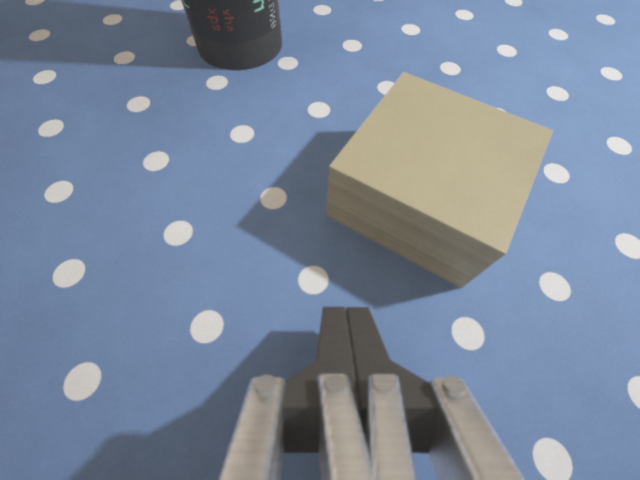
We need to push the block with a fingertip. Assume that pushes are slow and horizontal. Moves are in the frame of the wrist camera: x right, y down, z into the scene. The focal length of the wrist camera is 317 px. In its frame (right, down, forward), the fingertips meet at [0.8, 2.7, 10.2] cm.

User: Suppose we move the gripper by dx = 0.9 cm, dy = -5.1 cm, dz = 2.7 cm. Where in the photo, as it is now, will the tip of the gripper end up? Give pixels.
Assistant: [361, 181]

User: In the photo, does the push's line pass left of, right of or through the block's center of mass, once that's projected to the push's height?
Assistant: Left of it

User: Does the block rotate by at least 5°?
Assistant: Yes
